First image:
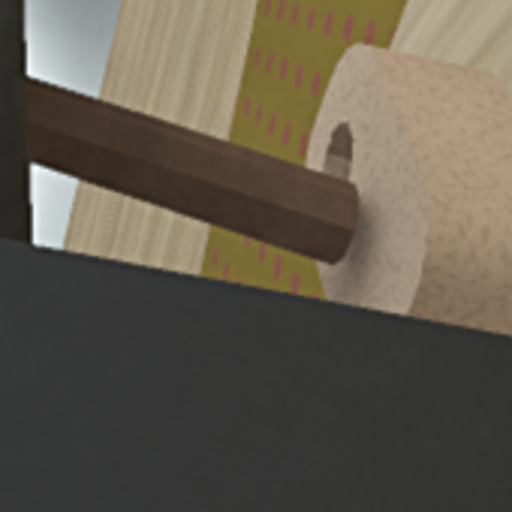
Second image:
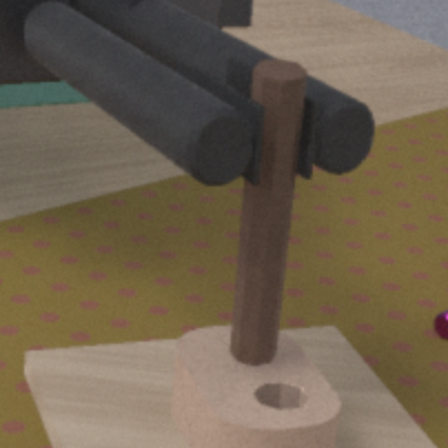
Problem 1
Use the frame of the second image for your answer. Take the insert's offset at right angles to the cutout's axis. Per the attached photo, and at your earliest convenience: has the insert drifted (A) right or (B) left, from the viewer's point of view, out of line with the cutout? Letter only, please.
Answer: B
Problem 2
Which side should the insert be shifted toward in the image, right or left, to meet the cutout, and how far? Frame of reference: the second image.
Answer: Right, 6 mm
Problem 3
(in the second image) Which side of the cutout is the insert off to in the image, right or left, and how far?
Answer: Left, 6 mm
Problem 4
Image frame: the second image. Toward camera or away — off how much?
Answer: 12 mm away from the camera.
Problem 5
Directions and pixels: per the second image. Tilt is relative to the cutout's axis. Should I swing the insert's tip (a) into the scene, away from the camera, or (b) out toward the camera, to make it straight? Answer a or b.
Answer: b
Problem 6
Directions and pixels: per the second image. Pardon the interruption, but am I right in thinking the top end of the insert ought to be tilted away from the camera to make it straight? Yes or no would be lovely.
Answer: Yes
